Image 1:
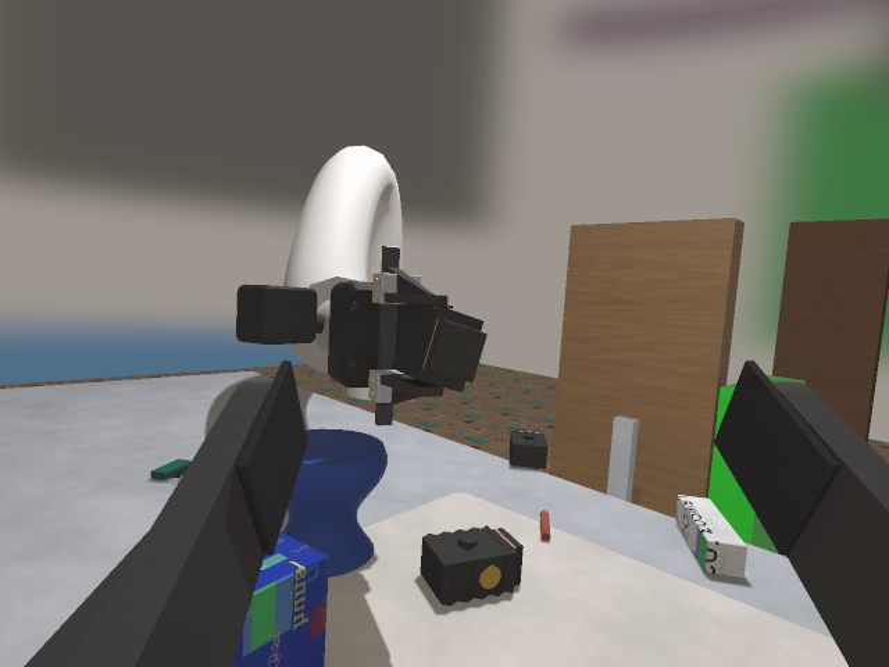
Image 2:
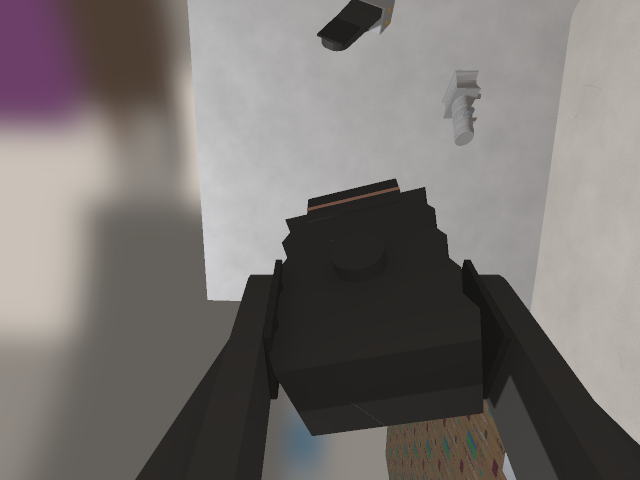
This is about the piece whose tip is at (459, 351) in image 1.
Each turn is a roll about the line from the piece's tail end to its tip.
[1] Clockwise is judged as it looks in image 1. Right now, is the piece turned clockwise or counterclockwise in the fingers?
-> Clockwise
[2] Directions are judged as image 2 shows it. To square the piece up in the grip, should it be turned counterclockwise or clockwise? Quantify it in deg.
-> Clockwise, 15 degrees
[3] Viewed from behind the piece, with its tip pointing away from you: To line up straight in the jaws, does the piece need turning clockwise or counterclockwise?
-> Clockwise
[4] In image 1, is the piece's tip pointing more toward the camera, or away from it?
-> Toward
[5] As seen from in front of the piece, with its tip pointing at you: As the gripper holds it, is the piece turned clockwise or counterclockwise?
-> Clockwise
